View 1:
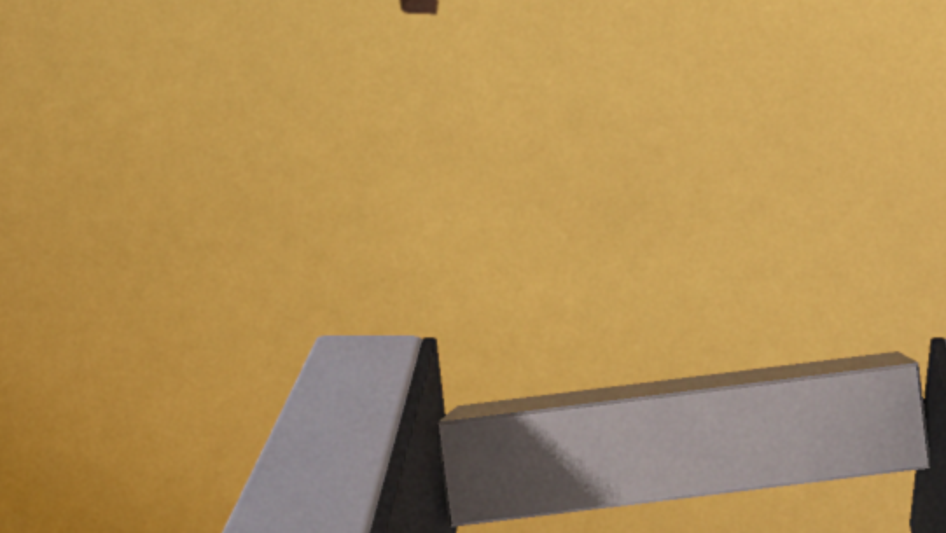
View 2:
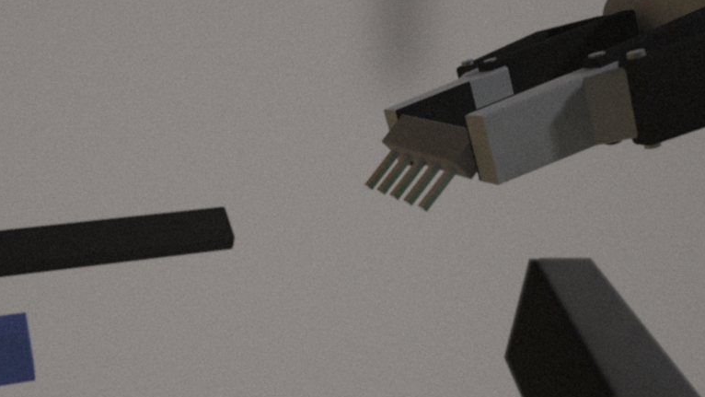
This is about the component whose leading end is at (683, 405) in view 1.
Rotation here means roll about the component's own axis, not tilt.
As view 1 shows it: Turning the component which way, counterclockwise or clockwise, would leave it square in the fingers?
Clockwise
